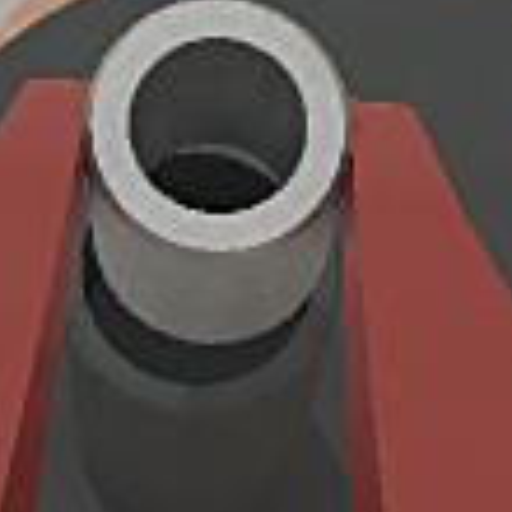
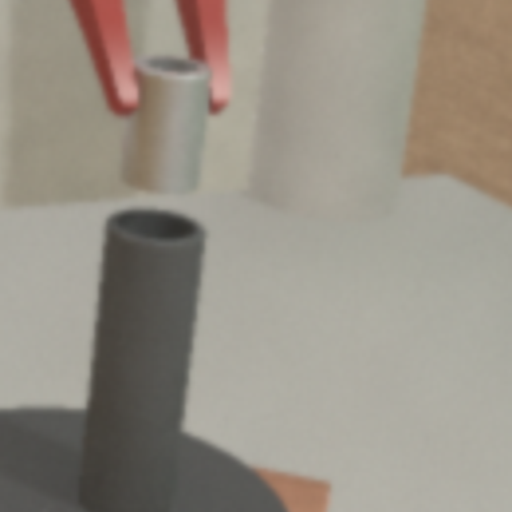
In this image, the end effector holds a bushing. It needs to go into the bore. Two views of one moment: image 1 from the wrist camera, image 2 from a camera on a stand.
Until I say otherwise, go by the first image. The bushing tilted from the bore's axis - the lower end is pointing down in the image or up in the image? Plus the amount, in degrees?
0.0°
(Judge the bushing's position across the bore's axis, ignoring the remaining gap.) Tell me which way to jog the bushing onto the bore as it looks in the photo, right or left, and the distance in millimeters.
Left, 1 millimeter
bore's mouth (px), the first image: (197, 266)
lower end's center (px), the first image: (211, 222)
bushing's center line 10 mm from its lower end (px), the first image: (214, 173)
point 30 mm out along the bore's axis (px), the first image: (204, 117)
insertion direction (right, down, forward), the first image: [0.02, 0.45, 0.89]
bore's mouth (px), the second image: (156, 225)
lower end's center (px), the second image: (159, 180)
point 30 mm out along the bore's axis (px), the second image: (176, 43)
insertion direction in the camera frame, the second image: [-0.10, 0.95, 0.28]
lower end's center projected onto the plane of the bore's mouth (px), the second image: (154, 226)
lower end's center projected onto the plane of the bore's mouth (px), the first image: (209, 256)
